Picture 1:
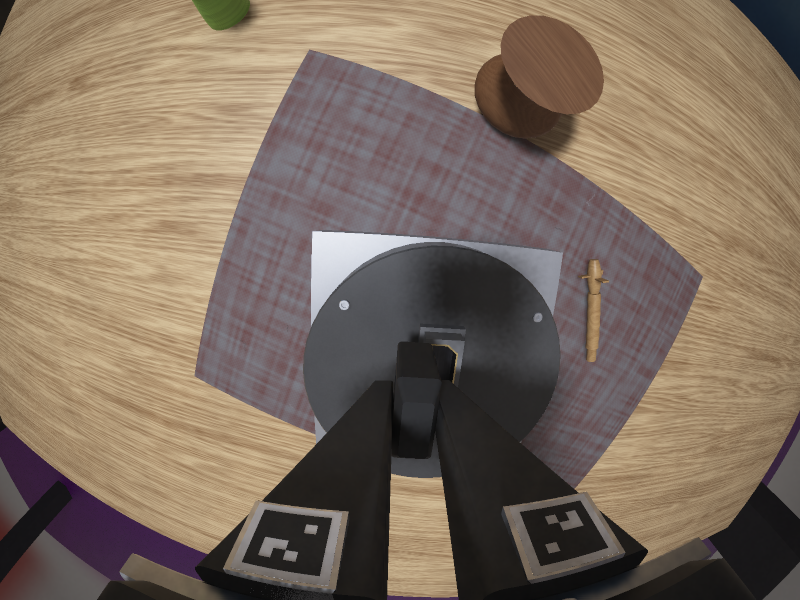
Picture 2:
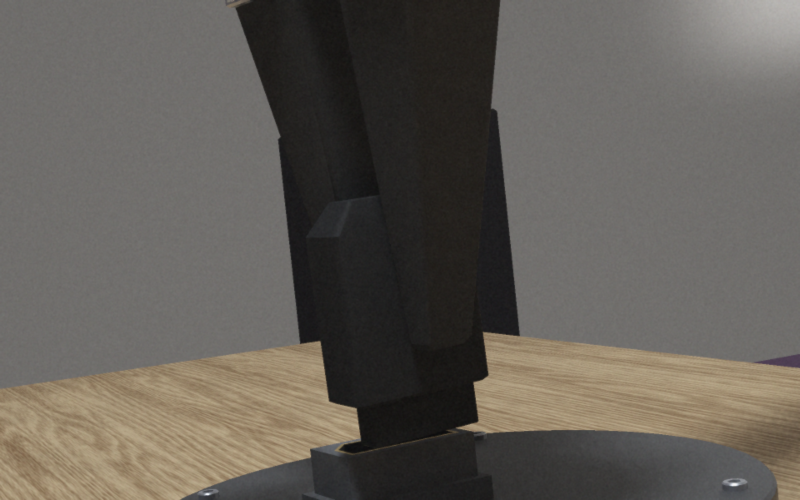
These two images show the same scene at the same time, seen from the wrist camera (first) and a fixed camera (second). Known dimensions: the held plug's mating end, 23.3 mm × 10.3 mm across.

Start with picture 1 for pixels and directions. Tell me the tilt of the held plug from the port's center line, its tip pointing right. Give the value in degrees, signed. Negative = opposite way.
0

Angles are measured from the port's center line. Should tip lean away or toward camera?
toward

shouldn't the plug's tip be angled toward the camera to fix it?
yes

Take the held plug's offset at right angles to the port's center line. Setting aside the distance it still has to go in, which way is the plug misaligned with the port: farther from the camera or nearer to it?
Nearer
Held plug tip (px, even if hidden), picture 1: (411, 369)
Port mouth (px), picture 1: (441, 371)
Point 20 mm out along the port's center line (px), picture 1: (448, 394)
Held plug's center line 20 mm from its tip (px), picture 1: (412, 390)
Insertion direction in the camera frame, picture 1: [-0.01, -0.25, 0.97]
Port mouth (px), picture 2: (391, 440)
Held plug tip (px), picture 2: (415, 432)
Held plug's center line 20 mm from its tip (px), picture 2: (401, 332)
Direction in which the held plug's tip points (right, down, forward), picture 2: [0.14, 0.99, 0.08]
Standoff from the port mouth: 3.4 mm
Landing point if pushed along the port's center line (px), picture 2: (417, 449)
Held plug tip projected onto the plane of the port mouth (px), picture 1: (411, 365)

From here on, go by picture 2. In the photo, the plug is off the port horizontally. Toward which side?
The right side

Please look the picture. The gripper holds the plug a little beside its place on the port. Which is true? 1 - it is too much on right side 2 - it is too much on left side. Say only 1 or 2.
1

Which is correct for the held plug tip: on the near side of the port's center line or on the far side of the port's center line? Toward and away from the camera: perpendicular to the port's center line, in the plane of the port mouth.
Near side
